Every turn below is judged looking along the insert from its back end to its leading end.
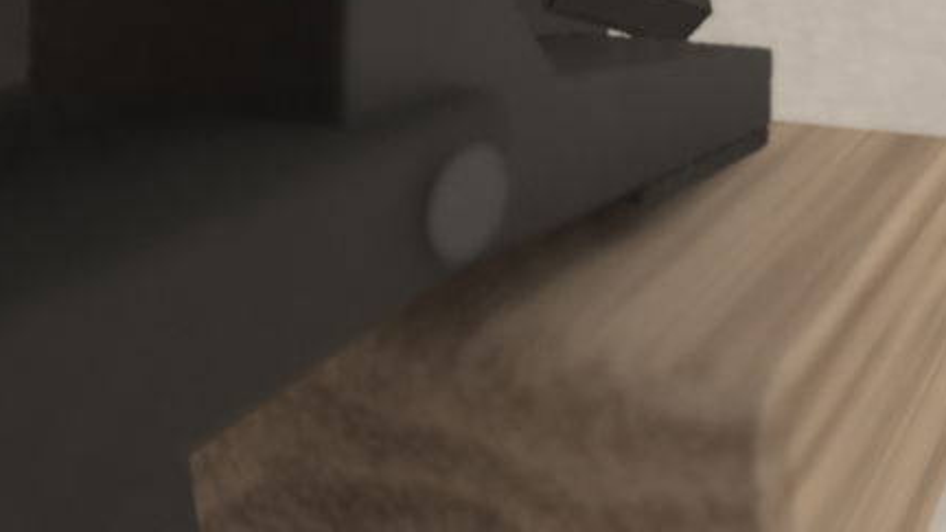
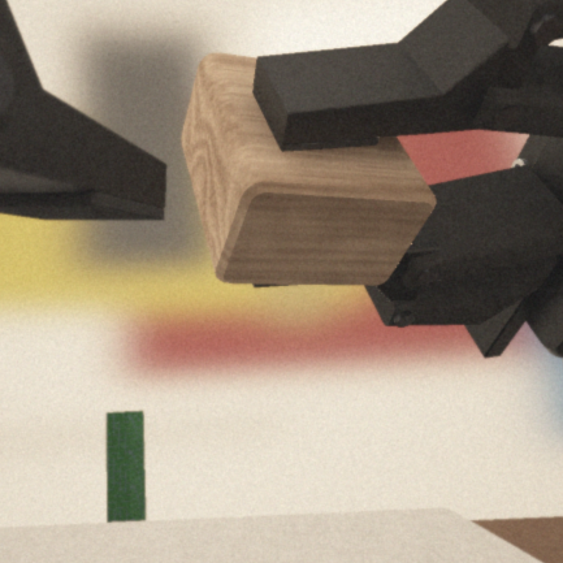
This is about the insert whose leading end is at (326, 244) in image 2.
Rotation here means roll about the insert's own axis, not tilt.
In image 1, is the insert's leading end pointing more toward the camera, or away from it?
Away

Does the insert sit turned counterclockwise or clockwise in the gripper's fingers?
Counterclockwise

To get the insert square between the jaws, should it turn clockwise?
Yes
